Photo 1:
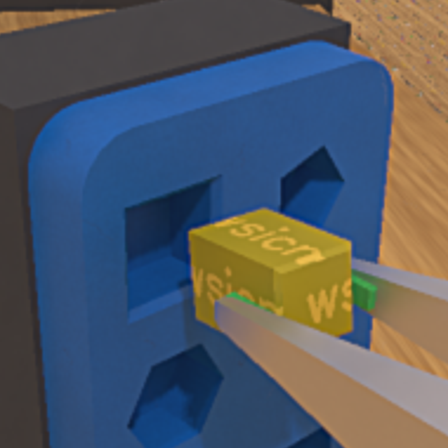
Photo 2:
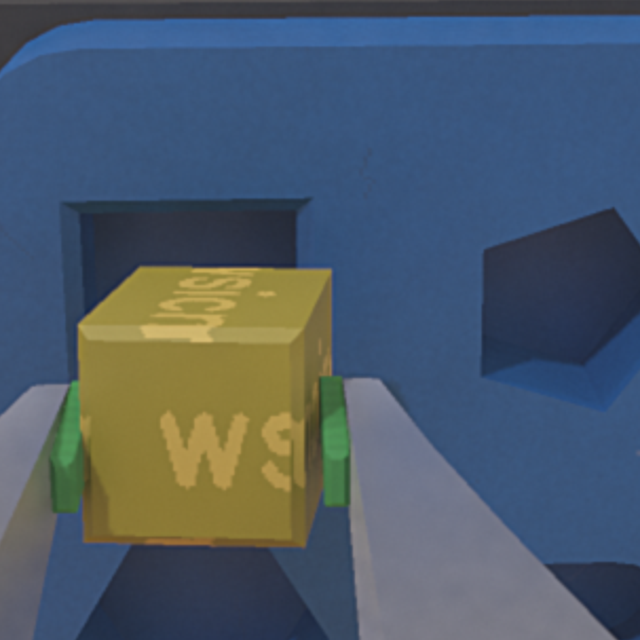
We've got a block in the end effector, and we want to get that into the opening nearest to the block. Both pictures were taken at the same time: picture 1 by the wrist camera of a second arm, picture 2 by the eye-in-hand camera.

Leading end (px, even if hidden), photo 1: (227, 261)
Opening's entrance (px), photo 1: (175, 248)
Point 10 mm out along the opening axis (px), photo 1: (214, 269)
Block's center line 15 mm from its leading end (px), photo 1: (281, 286)
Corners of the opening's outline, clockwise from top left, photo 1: (131, 214), (216, 184), (215, 279), (134, 313)
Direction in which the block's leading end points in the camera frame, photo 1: [-0.67, -0.33, 0.66]
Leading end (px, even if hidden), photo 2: (238, 359)
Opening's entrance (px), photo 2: (190, 319)
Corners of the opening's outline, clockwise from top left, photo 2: (77, 218), (297, 214), (299, 416), (87, 421)
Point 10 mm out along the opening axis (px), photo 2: (185, 359)
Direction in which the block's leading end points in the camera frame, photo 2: [0.06, -0.16, 0.99]
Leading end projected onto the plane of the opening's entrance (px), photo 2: (239, 325)
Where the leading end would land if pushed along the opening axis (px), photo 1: (194, 244)
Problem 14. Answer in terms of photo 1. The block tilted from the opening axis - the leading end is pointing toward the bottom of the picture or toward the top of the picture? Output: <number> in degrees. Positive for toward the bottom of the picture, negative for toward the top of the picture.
2
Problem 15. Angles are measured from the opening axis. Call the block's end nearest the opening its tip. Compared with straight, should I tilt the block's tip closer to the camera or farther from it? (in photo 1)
Closer to the camera.
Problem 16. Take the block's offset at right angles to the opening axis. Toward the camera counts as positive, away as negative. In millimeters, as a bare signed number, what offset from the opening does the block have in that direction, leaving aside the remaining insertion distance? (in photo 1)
-4
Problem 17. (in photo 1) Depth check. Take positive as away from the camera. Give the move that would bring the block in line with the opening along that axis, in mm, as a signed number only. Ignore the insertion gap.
-4
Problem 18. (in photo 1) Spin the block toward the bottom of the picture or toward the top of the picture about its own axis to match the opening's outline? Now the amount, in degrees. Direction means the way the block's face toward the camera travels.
0°
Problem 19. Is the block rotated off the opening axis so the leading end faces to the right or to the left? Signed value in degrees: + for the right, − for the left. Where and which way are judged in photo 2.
8
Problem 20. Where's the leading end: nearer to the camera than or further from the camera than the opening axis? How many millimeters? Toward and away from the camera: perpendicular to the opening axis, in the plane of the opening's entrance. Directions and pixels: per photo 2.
0 mm
